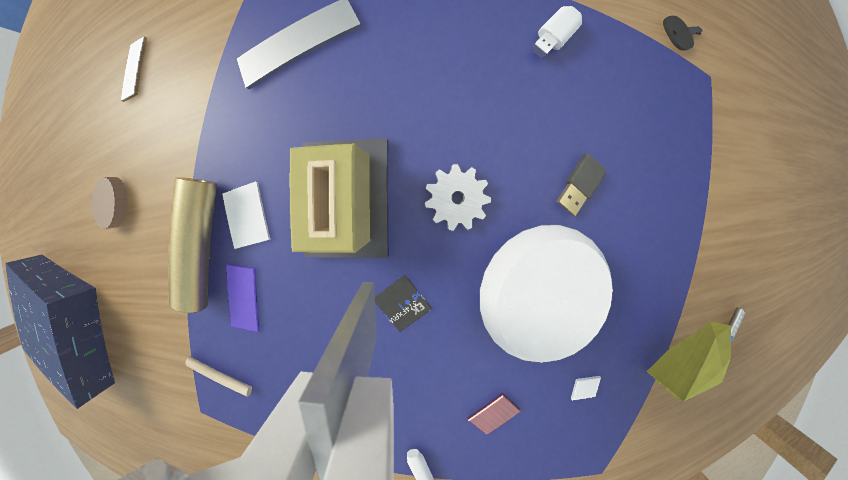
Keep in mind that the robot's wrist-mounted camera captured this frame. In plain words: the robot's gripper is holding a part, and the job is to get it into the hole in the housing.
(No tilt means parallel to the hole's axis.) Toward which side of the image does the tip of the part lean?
Left
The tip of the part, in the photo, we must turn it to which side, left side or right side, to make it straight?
right
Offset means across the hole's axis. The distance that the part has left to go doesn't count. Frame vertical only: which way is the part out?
Toward the bottom
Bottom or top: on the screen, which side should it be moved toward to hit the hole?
top
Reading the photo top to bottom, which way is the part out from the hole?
Toward the bottom
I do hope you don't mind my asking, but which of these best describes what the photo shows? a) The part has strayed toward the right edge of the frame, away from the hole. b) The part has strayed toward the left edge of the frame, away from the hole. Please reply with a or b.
a
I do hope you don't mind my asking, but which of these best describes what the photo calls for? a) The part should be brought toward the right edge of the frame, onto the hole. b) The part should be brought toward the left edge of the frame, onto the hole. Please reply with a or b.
b
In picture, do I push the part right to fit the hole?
No
